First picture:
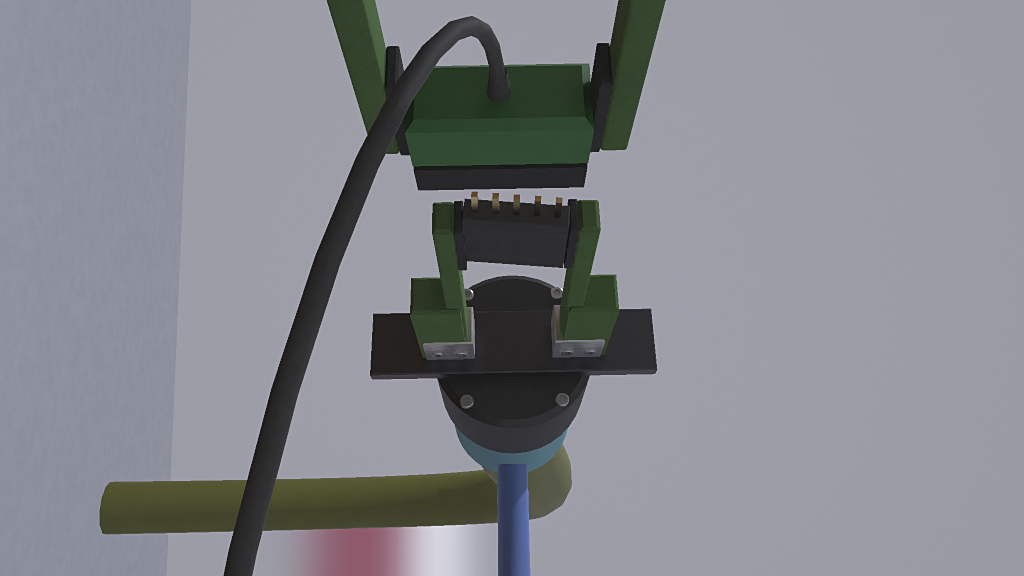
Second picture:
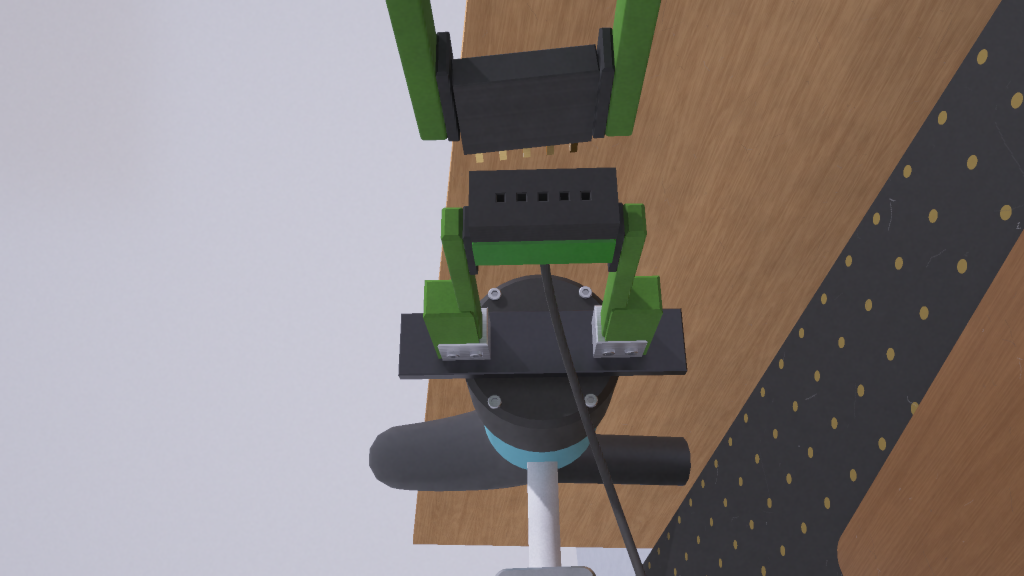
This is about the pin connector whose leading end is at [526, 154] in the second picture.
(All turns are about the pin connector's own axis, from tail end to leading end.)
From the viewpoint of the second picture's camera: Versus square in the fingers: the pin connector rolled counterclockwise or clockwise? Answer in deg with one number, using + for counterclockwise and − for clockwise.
5.6

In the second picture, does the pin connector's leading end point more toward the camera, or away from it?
Away

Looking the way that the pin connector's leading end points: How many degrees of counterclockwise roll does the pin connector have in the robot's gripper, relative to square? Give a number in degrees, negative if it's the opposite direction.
5.6

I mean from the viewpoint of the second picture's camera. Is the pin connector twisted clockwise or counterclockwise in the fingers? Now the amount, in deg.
5.6 degrees counterclockwise
